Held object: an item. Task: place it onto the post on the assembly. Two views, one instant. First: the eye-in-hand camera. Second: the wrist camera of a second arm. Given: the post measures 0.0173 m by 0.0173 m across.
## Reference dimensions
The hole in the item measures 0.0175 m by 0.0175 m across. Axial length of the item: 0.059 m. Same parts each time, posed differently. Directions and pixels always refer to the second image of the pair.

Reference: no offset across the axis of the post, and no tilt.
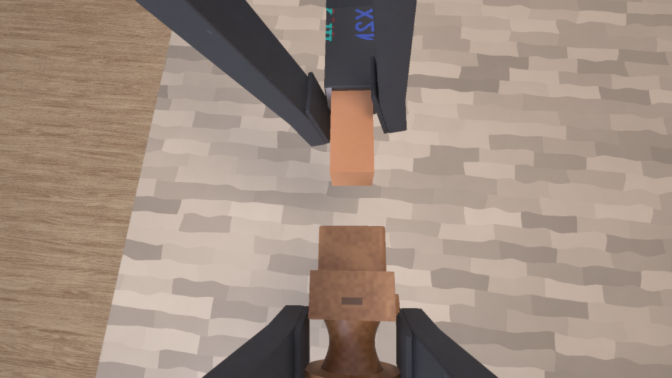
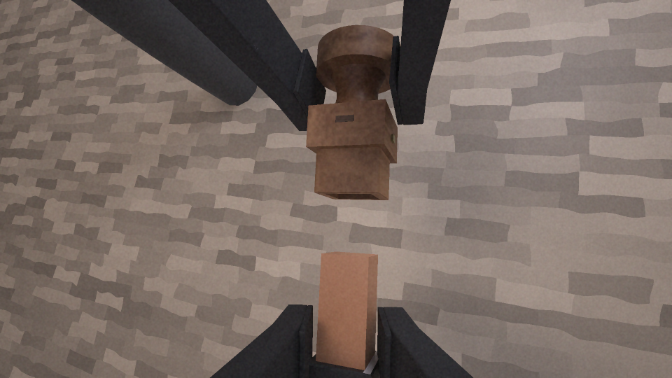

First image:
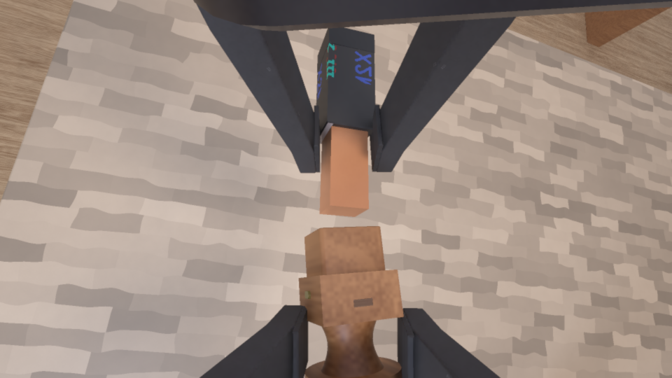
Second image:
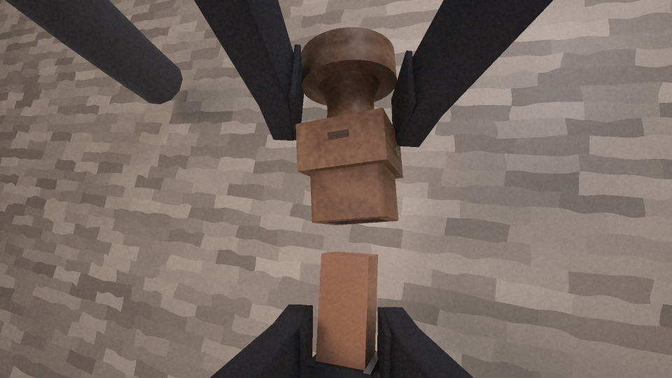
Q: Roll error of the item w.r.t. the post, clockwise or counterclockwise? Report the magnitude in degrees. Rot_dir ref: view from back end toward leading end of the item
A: 2° clockwise
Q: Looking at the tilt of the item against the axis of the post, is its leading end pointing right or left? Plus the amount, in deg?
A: 6° right
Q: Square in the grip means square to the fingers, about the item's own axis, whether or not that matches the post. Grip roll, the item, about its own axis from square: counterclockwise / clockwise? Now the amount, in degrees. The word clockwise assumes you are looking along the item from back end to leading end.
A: 22° clockwise
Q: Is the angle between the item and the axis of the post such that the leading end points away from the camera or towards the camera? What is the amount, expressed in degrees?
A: 2° towards
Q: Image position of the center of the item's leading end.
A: (357, 221)
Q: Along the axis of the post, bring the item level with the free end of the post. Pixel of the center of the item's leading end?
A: (356, 257)
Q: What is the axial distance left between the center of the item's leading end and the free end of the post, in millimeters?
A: 11.7

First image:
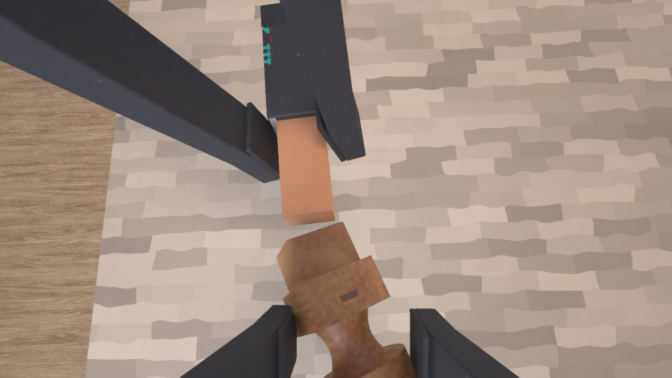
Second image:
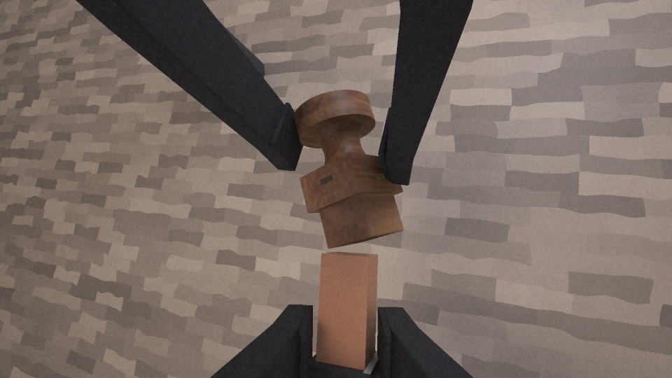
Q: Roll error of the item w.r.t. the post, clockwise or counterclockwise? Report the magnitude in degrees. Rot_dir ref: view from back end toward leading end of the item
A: 23° clockwise
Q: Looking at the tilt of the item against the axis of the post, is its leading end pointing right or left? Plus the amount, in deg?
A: 17° right
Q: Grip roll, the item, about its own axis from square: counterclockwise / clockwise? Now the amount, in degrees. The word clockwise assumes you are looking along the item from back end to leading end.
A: 23° clockwise
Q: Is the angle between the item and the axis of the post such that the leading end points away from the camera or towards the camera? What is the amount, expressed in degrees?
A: 4° towards
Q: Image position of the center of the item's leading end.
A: (366, 239)
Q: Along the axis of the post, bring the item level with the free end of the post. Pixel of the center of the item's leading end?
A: (366, 253)
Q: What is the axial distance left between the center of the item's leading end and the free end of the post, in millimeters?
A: 5.4

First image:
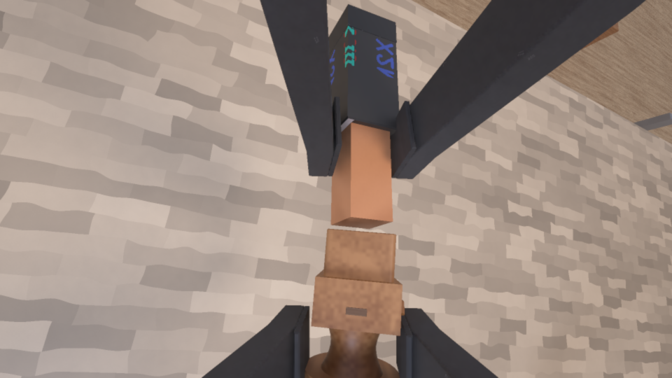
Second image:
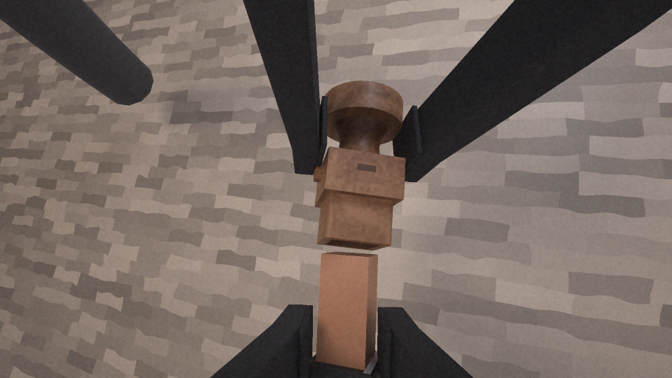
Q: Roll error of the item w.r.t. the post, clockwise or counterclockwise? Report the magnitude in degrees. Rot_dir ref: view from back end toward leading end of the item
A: 27° counterclockwise
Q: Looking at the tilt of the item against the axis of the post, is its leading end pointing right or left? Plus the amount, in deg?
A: 2° left
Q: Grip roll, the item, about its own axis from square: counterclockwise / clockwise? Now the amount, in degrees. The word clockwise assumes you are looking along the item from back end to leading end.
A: 0°
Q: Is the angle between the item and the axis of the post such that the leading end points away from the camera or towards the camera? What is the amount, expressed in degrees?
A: 9° towards
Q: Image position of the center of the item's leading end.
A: (351, 244)
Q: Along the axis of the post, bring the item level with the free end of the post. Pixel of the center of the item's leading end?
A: (350, 254)
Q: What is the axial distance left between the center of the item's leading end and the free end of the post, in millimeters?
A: 3.4

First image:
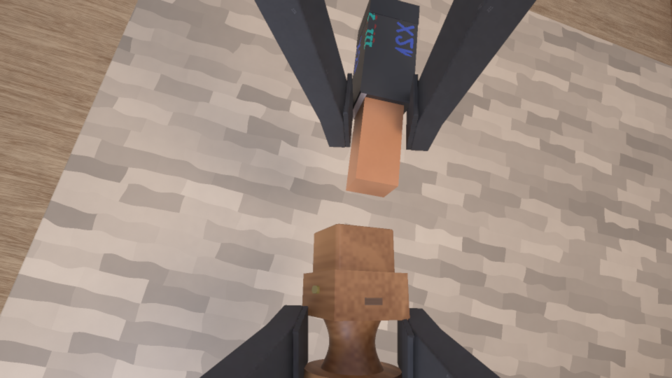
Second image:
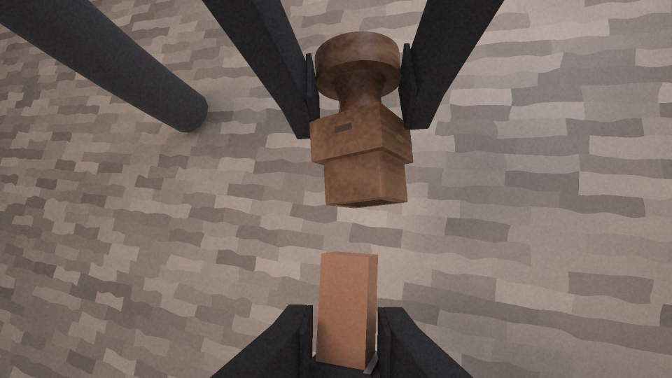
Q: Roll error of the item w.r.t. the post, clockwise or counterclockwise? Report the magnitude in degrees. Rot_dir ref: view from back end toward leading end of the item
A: 13° clockwise
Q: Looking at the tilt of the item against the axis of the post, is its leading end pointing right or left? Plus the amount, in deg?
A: 6° right
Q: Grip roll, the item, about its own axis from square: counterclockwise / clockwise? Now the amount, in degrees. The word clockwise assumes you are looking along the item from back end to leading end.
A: 27° clockwise
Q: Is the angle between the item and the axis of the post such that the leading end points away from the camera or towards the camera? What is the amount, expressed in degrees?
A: 1° towards
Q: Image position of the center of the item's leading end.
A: (367, 203)
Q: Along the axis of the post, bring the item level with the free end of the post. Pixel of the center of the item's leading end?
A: (366, 255)
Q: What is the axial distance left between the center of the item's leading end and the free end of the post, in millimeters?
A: 19.0

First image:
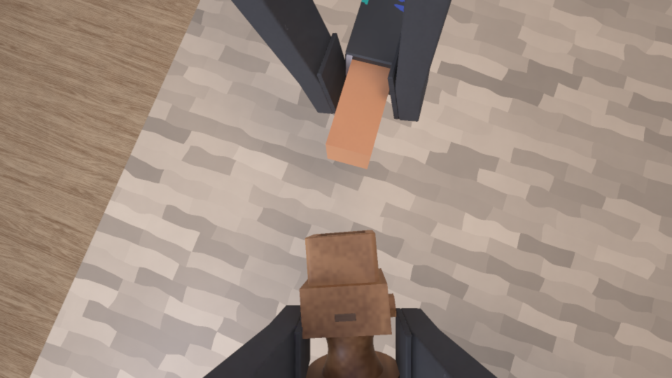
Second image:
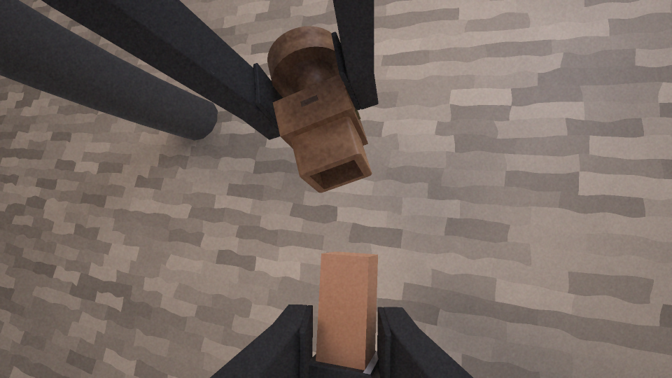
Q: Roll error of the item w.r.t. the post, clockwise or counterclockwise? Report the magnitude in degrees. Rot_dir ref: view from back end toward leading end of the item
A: 3° counterclockwise
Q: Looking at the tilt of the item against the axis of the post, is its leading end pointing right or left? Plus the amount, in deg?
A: 17° right
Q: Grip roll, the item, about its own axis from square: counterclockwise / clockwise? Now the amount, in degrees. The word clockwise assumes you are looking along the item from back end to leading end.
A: 1° counterclockwise
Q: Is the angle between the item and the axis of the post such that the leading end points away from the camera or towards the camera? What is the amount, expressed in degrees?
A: 14° towards
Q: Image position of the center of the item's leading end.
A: (338, 175)
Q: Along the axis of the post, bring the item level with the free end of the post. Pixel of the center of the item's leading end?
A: (334, 253)
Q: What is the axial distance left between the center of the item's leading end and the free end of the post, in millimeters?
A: 29.5
